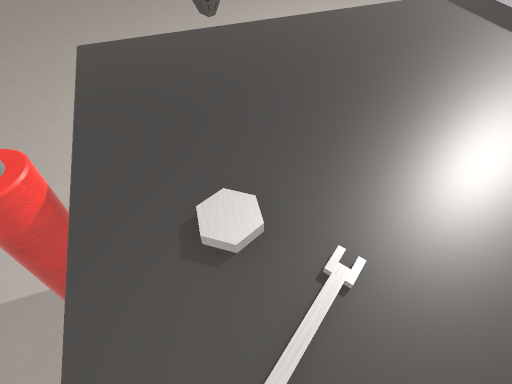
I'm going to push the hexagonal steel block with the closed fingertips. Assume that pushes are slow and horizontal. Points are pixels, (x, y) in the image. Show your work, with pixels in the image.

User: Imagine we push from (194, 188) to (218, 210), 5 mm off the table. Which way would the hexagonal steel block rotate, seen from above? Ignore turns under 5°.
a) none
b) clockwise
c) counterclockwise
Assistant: Center of mass: (229, 218)
Looking along the push, its line passes 1 mm right of the center of mass.
That leaves almost no lever to turn it.
Answer: a
